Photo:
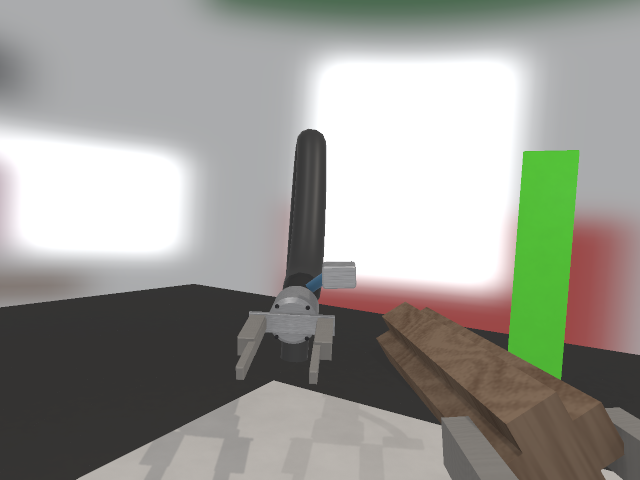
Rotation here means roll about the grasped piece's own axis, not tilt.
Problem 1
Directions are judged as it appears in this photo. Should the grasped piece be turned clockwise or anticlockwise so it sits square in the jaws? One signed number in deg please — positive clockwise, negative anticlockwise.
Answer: 27

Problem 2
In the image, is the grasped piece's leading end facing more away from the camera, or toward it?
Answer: Away
